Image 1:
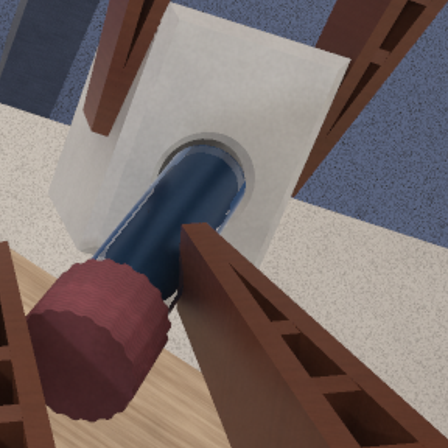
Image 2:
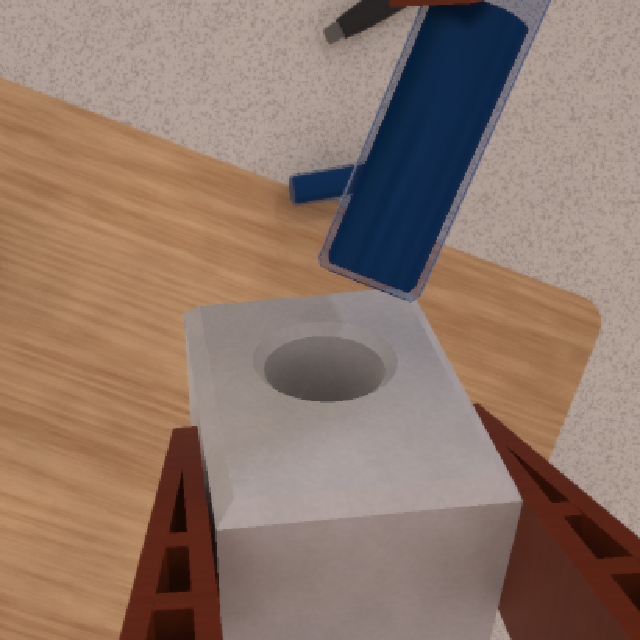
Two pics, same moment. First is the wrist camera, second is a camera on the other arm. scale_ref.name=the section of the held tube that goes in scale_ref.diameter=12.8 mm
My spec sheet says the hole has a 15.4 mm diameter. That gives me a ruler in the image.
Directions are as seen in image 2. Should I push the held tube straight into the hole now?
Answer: No. Tilt the held tube's back end 19° left and 28° closer to the camera, pivoting on its tip. Shift the held tube 4.4 mm left and 1.5 mm farther from the camera. Then slide it straight in.
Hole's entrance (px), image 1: (202, 184)
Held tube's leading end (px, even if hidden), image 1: (206, 179)
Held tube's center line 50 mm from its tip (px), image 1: (88, 343)
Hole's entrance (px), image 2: (324, 359)
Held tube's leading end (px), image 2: (365, 284)
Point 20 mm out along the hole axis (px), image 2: (331, 212)
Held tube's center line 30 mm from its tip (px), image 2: (476, 22)
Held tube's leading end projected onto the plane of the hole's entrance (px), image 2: (359, 367)
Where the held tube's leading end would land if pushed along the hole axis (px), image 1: (187, 164)

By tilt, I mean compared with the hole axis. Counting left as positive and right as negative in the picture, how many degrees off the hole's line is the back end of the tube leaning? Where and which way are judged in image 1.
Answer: 31°

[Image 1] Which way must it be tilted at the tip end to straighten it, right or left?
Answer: left

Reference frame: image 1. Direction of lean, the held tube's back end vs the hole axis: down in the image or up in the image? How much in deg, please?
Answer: Down, 12°

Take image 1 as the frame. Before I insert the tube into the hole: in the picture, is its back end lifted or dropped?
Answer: Dropped
